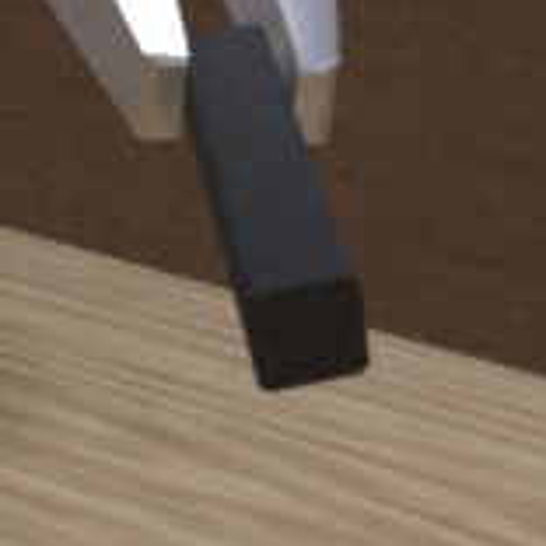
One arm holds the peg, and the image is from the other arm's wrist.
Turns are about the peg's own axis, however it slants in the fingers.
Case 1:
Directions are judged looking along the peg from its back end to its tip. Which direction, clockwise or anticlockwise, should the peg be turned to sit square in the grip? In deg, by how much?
15° anticlockwise

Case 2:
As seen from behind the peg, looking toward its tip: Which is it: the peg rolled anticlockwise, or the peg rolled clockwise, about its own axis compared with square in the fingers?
Clockwise

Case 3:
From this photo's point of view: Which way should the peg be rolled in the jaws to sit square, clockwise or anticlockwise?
Clockwise
